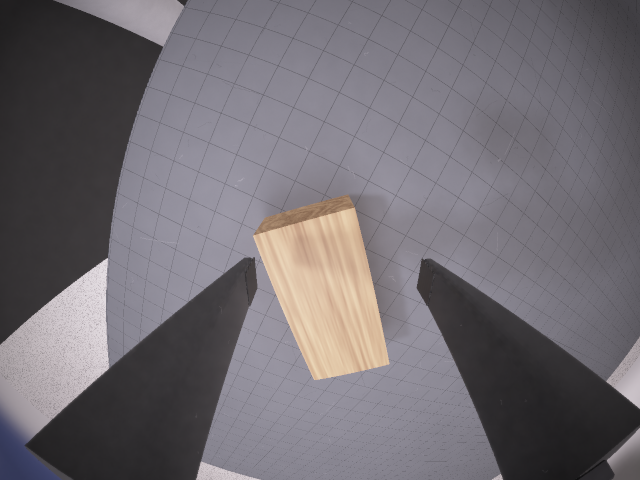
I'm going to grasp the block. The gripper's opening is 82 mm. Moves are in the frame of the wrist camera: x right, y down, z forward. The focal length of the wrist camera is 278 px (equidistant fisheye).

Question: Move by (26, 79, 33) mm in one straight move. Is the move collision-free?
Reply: Yes

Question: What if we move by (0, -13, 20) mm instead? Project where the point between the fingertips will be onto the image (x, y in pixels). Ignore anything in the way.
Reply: (336, 247)

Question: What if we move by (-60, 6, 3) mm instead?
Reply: (223, 284)

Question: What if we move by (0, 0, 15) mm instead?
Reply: (337, 270)
